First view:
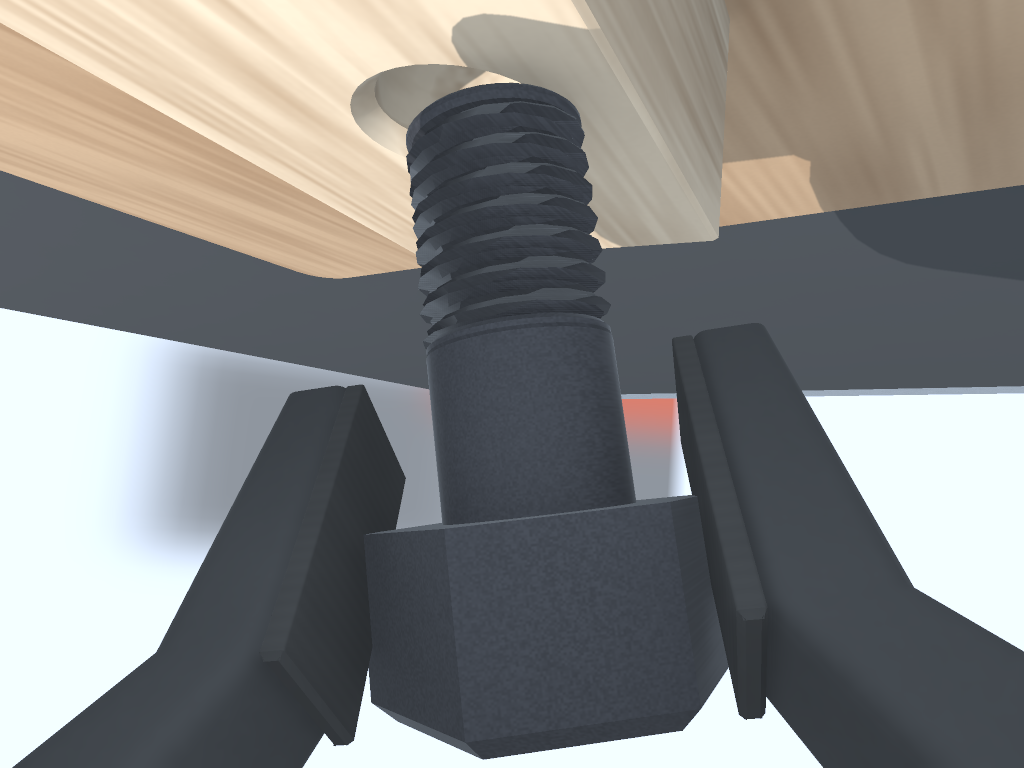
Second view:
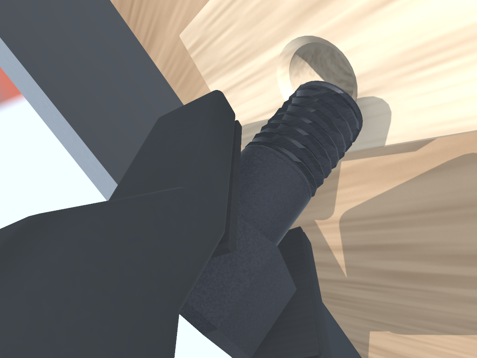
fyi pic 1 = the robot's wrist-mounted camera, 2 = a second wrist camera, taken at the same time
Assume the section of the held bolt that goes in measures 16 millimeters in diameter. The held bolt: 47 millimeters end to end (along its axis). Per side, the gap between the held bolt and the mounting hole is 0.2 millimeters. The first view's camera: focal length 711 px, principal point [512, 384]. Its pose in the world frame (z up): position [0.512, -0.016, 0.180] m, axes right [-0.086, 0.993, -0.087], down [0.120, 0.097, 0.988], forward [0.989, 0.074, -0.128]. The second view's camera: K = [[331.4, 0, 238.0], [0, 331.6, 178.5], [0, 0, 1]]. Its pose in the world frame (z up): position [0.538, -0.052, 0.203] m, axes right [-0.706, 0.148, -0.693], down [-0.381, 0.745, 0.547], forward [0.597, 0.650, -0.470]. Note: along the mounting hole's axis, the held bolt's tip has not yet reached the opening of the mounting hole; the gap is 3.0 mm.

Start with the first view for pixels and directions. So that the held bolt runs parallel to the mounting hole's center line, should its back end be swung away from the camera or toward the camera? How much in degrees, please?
3° away
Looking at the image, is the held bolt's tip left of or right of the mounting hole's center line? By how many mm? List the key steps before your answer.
Leading end at [493, 131], mounting hole at [458, 125]
Gap along the axis ≈ 3.0 mm
Pushed straight in, it lands at [496, 99]
Its miss has a component of 34.9 px right
Scale that way ≈ 10.92 px/mm
Offset = 34.9 / 10.92 = 3.2 mm
So: 3.2 mm right
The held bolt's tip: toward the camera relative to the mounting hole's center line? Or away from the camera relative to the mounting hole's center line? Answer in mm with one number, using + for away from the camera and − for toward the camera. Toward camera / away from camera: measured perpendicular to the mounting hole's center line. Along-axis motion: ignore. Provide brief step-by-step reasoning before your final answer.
The first view: leading end at [493, 131], mounting hole at [458, 125]
The second view: leading end at [328, 111], mounting hole at [313, 84]
Let g be the gap along the axis, d the offset away from the first view's camera, and s the offset to the right in the first view
s ≈ 3.2 mm
In the first view it looks 0.1 mm out along the axis: 0.89 g + 0.45 d - 0.01 s = 0.1
In the second view it looks 6.2 mm across the axis (down is positive): -0.66 d + 0.75 s = 6.2
Solving: g = 3.1 mm, d = -5.8 mm
So: -5.8
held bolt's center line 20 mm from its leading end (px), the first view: [520, 353]
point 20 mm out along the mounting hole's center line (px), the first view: [437, 330]
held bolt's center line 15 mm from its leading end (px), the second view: [287, 160]
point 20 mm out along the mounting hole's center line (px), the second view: [250, 129]
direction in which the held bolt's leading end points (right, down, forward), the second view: [0.61, -0.70, 0.36]
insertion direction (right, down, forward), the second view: [0.69, -0.55, 0.47]
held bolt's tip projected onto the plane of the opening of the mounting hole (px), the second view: [336, 104]
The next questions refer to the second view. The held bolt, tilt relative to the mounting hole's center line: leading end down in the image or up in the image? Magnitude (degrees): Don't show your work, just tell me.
10° up
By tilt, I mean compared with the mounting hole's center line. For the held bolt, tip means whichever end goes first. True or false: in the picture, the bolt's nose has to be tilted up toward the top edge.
False
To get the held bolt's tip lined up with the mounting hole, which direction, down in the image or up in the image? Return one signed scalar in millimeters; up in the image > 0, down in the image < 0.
6.3
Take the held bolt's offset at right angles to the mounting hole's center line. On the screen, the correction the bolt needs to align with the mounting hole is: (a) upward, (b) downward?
(a) upward
